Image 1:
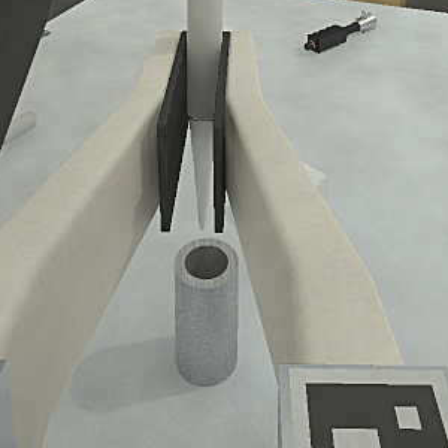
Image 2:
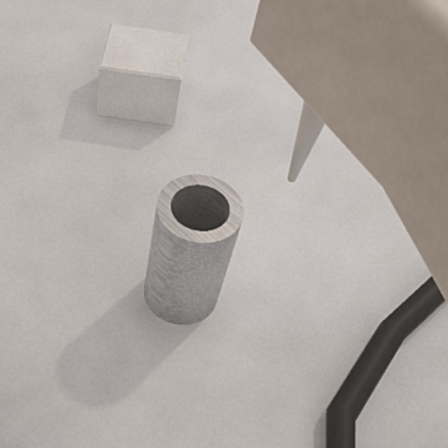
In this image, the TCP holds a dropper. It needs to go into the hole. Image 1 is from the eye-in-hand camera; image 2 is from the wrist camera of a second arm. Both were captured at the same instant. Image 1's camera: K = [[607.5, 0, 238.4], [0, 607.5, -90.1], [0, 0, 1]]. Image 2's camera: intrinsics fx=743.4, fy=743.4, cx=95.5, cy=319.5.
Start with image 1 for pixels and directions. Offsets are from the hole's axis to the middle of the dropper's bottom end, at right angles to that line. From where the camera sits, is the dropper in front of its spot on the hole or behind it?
in front
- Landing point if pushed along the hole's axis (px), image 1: x=202, y=319
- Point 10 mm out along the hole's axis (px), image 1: x=206, y=231
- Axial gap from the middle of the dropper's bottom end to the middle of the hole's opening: 27 mm
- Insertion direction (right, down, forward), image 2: [-0.03, 0.51, 0.86]
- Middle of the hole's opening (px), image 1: x=206, y=261
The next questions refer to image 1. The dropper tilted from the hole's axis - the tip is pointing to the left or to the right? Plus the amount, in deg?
1 deg left
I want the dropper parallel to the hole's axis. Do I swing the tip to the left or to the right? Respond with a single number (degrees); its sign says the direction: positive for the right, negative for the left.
1
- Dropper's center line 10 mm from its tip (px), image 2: x=307, y=134
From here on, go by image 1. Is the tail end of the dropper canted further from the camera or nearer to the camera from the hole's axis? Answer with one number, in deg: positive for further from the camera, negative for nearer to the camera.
1
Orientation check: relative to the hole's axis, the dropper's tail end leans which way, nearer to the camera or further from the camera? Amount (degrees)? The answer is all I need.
1 deg further
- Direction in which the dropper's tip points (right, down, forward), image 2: [-0.03, 0.53, 0.85]
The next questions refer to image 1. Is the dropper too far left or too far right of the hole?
left
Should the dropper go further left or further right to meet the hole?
right
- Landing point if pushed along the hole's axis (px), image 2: x=257, y=270
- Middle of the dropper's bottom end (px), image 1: x=202, y=227
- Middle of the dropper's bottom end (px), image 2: x=291, y=179
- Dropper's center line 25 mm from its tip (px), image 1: x=203, y=134
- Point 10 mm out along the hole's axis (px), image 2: x=207, y=175
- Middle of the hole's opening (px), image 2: x=200, y=207
